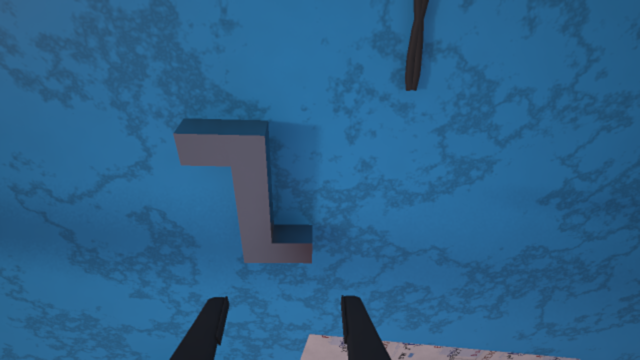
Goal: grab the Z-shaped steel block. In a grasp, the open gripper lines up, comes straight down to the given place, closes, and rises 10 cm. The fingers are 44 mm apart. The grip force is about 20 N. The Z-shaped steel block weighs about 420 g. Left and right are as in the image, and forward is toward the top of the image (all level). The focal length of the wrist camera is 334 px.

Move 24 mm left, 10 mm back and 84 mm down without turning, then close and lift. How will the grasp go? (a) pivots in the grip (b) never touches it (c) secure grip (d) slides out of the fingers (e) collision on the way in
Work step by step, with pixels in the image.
Open fingertips: (218, 189) and (290, 189)
Their height above the table: 8 mm
Way in: clear.
The fingers overlap it by 10 mm from their tips.
Width at the pads: 19 mm
Once gripped, the pads press on it head-on.
Weight: about 420 g
Center of mass: (255, 198), 6 mm horizontally from the middle of where it's gripped
The pads can hold that.
Answer: c
